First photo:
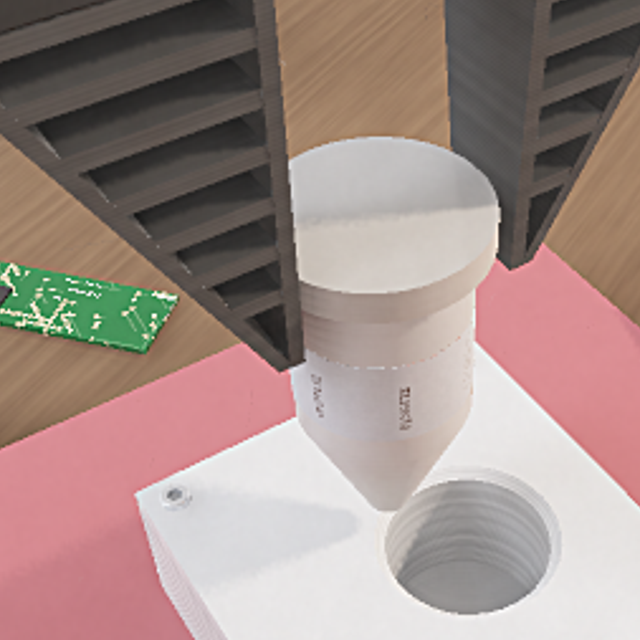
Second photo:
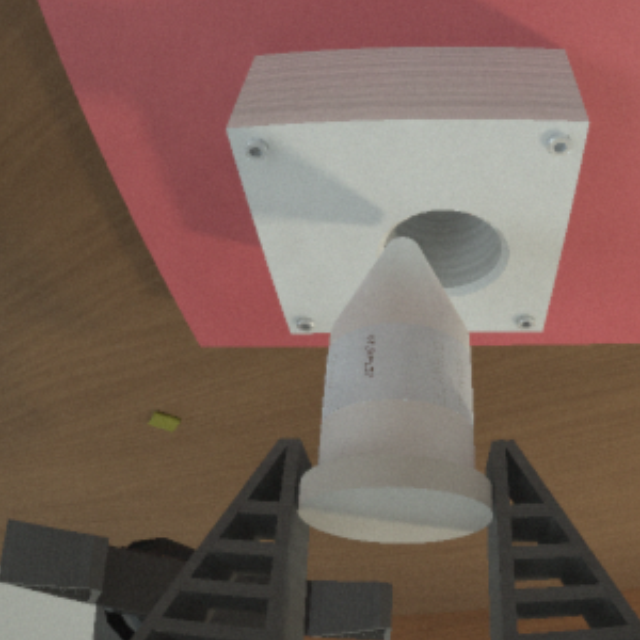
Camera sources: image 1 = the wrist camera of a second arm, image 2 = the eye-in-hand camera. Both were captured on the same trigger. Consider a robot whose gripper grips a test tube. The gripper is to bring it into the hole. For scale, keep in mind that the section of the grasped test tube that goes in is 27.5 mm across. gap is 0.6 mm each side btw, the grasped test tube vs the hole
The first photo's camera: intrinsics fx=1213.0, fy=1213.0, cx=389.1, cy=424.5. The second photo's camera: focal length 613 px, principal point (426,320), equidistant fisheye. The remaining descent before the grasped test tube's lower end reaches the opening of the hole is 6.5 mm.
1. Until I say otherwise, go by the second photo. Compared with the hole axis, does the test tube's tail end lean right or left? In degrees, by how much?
0°

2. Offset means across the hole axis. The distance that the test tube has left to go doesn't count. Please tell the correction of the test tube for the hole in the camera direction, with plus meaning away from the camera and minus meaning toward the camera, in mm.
+10.6 mm

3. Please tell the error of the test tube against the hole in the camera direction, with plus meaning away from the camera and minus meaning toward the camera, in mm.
-10.6 mm
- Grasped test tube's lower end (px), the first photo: (387,496)
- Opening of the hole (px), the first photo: (467,538)
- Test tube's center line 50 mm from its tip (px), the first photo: (377,272)
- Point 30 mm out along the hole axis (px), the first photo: (471,420)
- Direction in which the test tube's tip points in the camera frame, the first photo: [0.03, 0.67, 0.74]
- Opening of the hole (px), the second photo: (443,257)
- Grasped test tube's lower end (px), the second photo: (402,247)
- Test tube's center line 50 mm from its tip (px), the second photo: (396,460)
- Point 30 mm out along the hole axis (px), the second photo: (445,363)
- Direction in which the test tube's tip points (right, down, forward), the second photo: [0.00, -0.82, 0.58]
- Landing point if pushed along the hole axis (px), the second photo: (403,226)
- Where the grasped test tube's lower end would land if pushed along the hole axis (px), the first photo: (389,519)

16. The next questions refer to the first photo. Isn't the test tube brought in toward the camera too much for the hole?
No

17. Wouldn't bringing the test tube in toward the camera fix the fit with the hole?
Yes
